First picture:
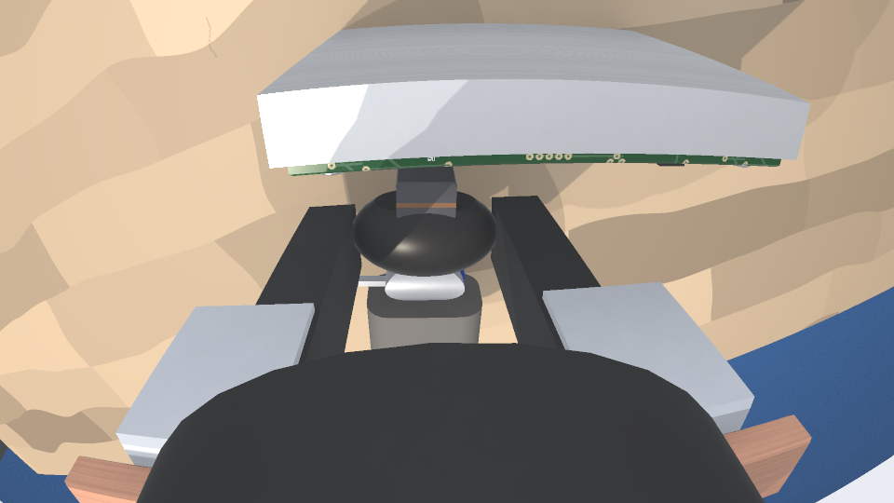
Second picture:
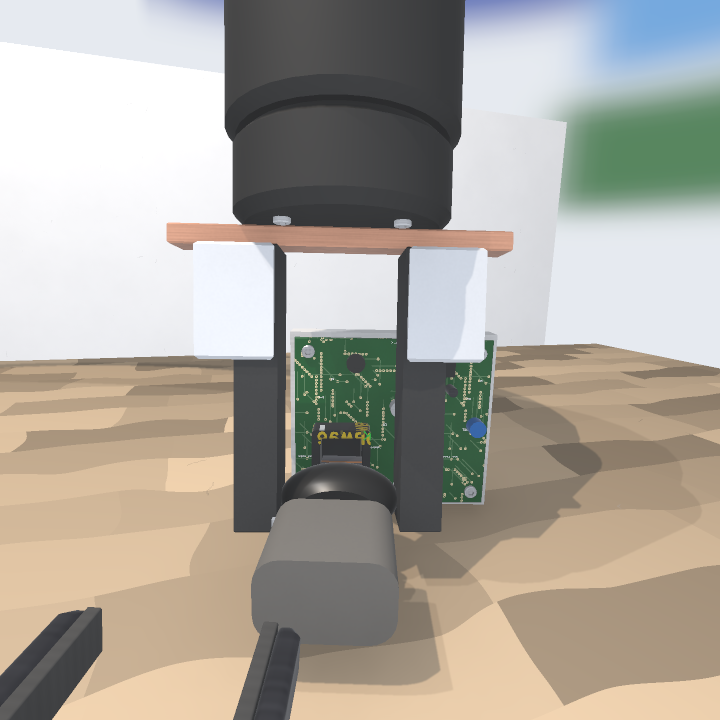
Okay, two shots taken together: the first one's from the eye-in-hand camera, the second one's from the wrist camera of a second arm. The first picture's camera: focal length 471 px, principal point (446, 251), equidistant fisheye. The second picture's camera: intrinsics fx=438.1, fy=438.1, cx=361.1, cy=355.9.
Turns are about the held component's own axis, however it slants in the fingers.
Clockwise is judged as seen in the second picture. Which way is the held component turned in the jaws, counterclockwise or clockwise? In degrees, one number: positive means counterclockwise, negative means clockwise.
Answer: 0
